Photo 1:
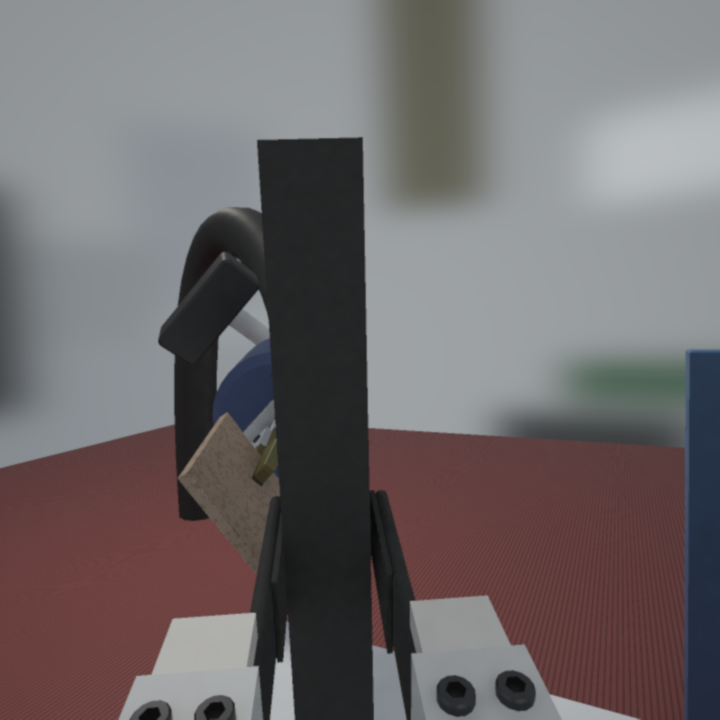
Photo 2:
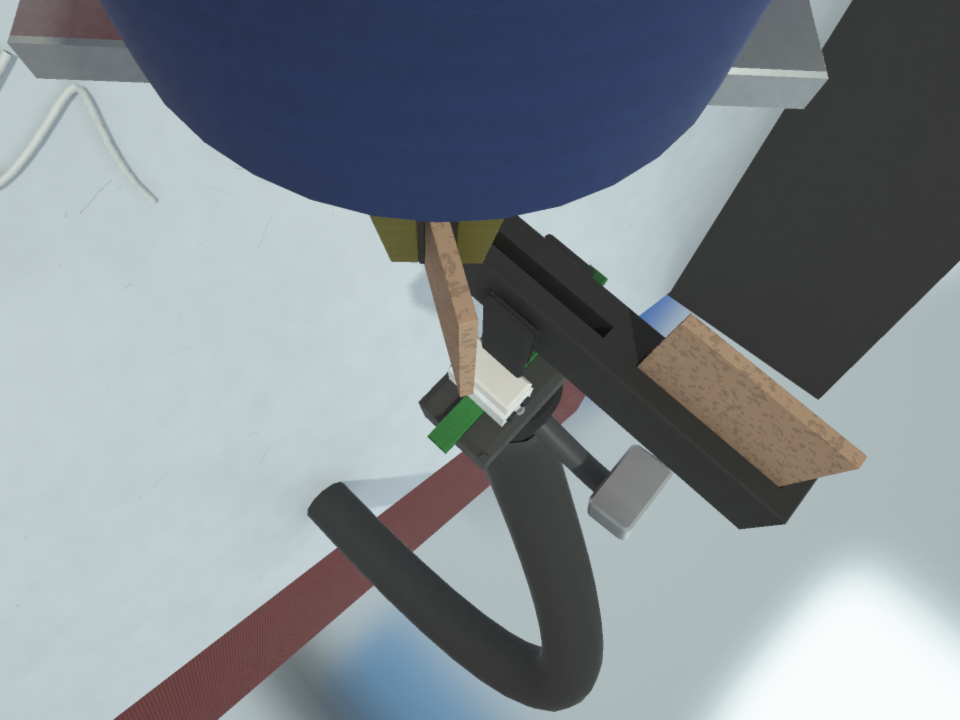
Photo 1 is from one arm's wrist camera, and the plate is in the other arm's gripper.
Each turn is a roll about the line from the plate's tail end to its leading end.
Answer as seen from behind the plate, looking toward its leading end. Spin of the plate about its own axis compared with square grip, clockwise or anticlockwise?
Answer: anticlockwise
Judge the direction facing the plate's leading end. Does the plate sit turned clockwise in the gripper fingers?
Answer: yes
